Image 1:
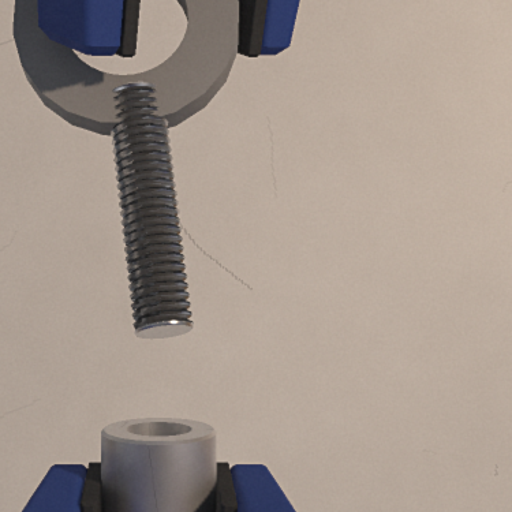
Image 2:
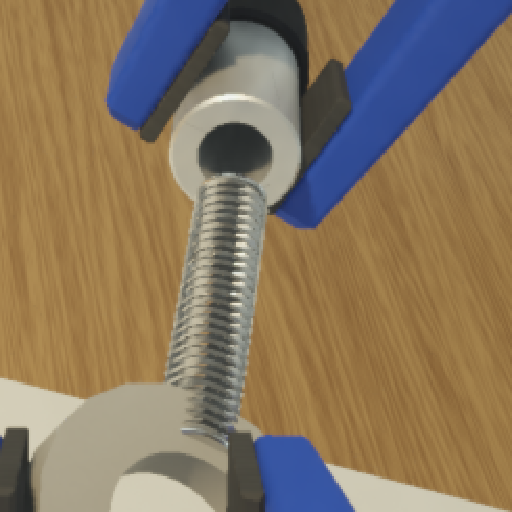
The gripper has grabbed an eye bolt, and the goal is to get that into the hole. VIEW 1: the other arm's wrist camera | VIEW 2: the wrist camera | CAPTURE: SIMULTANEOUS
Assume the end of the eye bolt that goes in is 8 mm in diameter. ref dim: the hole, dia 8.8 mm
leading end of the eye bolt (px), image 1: (164, 332)
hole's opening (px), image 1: (158, 428)
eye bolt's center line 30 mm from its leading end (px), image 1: (138, 118)
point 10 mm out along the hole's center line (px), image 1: (158, 353)
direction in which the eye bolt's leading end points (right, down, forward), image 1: [0.12, 0.96, -0.24]
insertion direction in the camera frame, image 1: [0.00, 0.99, 0.11]
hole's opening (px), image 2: (234, 157)
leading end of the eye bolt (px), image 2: (232, 196)
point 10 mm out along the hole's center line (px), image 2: (233, 195)
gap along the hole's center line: 13.0 mm
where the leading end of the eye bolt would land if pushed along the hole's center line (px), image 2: (235, 147)
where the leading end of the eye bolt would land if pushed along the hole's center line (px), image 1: (164, 430)

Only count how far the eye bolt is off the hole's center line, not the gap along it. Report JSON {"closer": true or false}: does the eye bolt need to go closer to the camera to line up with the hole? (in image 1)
{"closer": false}

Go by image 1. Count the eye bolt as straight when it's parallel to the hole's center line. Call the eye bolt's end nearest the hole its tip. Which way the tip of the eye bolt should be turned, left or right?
It should be turned to the left.

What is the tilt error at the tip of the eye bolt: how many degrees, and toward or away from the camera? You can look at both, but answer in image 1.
20.2° toward the camera

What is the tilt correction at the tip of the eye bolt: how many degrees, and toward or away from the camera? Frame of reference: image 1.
20.2° away from the camera

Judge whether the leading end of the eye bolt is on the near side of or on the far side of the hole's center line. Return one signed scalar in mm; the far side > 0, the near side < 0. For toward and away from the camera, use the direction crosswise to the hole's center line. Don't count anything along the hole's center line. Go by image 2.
-1.3
